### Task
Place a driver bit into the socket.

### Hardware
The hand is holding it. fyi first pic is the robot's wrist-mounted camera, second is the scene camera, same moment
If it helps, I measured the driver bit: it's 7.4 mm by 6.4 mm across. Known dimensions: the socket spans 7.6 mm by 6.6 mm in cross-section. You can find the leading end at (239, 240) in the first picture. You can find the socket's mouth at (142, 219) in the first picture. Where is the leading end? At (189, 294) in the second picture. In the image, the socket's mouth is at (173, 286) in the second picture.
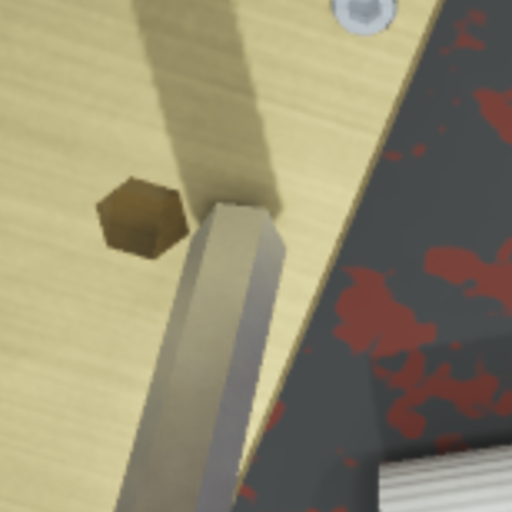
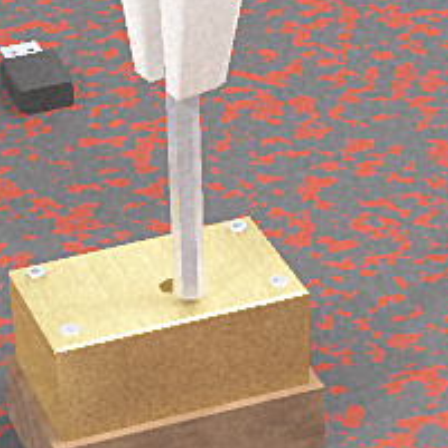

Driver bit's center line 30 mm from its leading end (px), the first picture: (185, 457)
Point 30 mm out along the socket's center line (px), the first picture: (109, 456)
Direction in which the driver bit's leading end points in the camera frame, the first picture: [0.14, -0.60, 0.79]
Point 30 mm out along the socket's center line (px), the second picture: (168, 174)
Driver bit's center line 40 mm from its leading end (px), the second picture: (183, 134)
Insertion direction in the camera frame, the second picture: [0.10, 0.77, 0.64]
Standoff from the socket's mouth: 1 mm
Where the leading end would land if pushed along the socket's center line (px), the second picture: (190, 299)
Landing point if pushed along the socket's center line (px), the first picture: (240, 230)
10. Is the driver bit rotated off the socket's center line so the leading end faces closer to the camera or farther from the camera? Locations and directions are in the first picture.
Farther
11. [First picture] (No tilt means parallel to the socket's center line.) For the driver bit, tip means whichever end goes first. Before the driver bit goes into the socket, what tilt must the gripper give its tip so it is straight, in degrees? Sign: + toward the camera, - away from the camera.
+3.1°
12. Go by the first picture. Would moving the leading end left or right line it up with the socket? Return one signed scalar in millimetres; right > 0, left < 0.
-8
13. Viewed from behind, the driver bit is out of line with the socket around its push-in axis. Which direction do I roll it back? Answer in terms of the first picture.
Clockwise
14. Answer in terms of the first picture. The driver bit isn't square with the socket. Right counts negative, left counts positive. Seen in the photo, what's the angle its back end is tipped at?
4.7°
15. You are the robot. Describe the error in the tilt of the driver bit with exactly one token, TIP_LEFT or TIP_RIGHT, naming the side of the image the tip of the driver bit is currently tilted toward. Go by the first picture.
TIP_RIGHT
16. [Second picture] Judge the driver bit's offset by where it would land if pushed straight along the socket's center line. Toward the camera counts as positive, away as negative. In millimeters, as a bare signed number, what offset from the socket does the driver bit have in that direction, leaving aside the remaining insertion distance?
7
